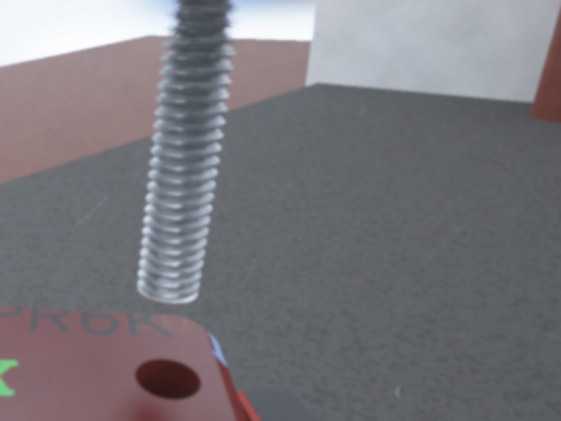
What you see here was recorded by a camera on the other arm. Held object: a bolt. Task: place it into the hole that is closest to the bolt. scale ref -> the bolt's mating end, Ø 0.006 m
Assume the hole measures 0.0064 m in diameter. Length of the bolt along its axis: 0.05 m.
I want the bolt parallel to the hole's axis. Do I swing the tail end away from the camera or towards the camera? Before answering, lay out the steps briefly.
Tip at [167, 291]
20 mm back along its center line: [194, 79]
If it were straight, that would be at [195, 81]
The difference has a component of 2.0 px away from the camera
At about 2.27 px/mm, that's 2.0 / 2.27 = 0.9 mm
Its tail end leans asin(0.9 / 20) = 3° that way, so its tip points towards the camera
Answer: Towards
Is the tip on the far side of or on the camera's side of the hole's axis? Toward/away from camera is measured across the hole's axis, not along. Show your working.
Tip at [167, 291], hole at [167, 378]
Gap along the axis ≈ 7.8 mm
Pushed straight in, it lands at [158, 356]
Its miss has a component of 20.2 px away from the camera
Scale that way ≈ 5.86 px/mm
Offset = 20.2 / 5.86 = 3.4 mm
Answer: Far side
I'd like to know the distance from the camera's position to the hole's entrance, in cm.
6.1 cm
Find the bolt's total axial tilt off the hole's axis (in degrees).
3°
